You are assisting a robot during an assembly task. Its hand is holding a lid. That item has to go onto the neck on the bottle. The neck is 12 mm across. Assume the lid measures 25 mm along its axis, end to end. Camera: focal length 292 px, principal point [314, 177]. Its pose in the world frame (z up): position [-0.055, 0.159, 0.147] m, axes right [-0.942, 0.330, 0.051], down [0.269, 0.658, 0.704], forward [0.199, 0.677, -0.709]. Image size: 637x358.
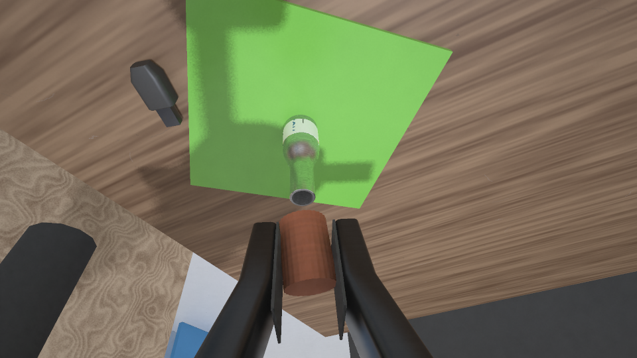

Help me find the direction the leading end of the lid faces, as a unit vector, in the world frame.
[0.04, -0.16, -0.99]
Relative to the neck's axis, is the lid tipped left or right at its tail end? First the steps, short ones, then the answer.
Leading end at [302, 222]
20 mm back along its center line: [309, 273]
If it were straight, that would be at [303, 270]
The difference has a component of 5.5 px right
At about 2.96 px/mm, that's 5.5 / 2.96 = 1.9 mm
Its tail end leans asin(1.9 / 20) = 5° that way, so its leading end points left
Final answer: right
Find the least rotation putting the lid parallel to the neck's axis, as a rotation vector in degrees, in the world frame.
[9, 2, 0]
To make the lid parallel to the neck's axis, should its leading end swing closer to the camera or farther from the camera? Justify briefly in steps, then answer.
Leading end at [302, 222]
20 mm back along its center line: [309, 273]
If it were straight, that would be at [303, 270]
The difference has a component of 3.9 px farther from the camera
At about 1.42 px/mm, that's 3.9 / 1.42 = 2.7 mm
Its tail end leans asin(2.7 / 20) = 8° that way, so its leading end points closer to the camera
Final answer: farther
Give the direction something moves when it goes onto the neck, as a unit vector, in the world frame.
[0.00, 0.00, -1.00]
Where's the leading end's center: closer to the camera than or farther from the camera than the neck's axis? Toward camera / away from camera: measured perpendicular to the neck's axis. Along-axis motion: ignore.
closer
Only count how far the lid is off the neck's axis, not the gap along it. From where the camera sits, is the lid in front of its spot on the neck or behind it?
in front
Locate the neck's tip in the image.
[302, 198]
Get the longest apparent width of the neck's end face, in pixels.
26
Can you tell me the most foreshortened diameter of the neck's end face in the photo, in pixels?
17
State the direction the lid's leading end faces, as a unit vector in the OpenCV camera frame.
[-0.14, -0.79, 0.60]
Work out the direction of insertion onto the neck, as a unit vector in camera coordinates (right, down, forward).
[-0.05, -0.70, 0.71]
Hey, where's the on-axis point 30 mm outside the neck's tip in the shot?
[304, 256]
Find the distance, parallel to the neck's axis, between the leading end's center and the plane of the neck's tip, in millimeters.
22.0 mm
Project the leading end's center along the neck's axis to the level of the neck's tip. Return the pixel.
[301, 181]
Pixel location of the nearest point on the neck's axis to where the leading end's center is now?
[303, 238]
